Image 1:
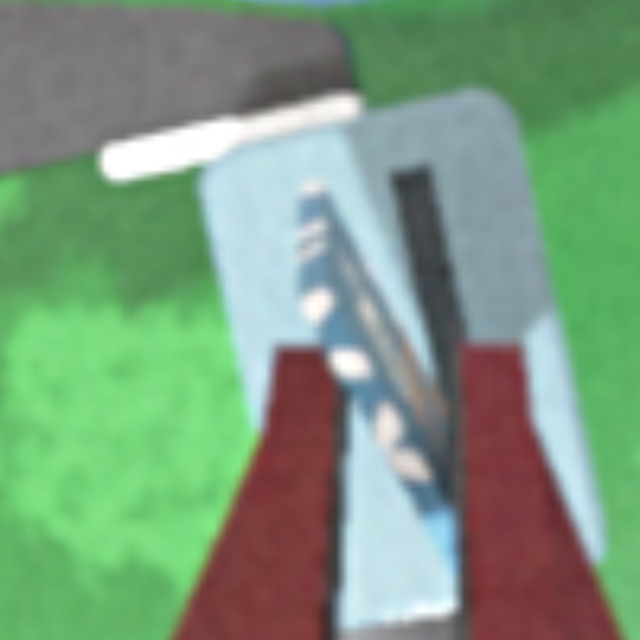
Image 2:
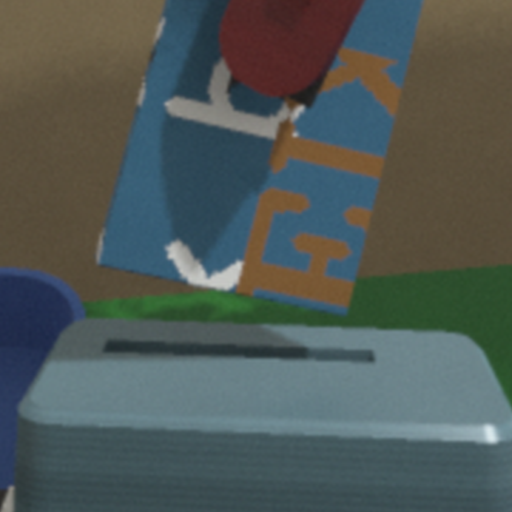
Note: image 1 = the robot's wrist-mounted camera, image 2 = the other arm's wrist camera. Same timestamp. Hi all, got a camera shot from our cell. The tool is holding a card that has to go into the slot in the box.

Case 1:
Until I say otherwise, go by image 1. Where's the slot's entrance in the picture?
(442, 317)

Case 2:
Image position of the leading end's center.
(381, 314)

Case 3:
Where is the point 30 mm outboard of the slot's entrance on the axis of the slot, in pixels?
(449, 340)

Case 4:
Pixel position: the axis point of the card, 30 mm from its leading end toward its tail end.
(396, 437)

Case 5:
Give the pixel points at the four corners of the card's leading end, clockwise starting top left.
(298, 191), (321, 179), (461, 432), (438, 444)

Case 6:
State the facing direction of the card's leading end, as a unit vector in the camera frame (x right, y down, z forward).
[-0.05, -0.25, 0.97]

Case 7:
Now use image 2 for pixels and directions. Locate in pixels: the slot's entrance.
(239, 351)

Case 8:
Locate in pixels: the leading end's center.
(221, 288)

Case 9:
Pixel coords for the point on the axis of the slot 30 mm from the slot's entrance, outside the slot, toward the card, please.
(250, 28)

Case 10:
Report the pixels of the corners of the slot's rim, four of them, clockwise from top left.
(107, 339), (373, 350), (376, 362), (101, 351)

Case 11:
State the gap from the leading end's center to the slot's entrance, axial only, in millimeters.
6.8 mm

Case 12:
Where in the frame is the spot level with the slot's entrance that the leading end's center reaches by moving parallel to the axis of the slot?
(219, 367)

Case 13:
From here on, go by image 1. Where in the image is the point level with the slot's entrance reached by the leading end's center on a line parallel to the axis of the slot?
(382, 309)

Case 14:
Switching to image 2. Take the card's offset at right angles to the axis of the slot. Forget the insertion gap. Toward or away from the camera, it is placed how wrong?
Too much toward the camera

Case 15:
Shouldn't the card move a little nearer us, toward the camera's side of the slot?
No

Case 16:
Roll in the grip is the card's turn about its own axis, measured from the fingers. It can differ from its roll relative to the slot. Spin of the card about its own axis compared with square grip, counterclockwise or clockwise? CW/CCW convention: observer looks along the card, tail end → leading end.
Counterclockwise

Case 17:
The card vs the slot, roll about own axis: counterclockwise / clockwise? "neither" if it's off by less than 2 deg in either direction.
Counterclockwise

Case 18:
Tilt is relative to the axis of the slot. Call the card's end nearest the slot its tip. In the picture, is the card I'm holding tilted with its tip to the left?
Yes

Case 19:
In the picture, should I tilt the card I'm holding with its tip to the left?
No
